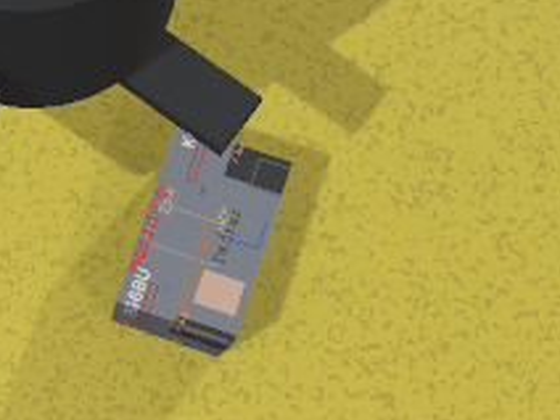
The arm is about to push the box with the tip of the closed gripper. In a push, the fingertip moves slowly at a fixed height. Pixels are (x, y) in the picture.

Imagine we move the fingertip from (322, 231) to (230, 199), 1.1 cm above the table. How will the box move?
It slides, and turns counterclockwise by about 35° (seen from above).
